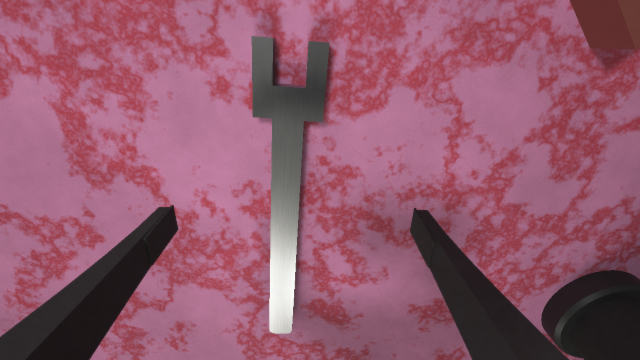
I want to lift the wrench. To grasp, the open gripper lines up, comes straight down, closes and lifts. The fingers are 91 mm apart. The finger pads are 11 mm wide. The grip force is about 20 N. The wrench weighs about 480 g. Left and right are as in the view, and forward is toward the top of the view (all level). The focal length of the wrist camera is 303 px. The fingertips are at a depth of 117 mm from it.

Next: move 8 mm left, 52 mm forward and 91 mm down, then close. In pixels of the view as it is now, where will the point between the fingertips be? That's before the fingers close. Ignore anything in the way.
(286, 59)

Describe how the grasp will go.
It swings in the fingers, since they grip too far from its center of mass.

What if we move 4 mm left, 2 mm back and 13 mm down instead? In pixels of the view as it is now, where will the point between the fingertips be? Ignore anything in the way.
(288, 206)

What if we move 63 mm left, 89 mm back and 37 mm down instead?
(201, 310)

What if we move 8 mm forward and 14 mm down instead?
(296, 183)

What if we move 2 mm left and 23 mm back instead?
(293, 264)

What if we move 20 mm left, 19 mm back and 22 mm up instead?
(236, 301)

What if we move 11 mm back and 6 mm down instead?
(296, 233)

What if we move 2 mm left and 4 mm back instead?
(290, 227)
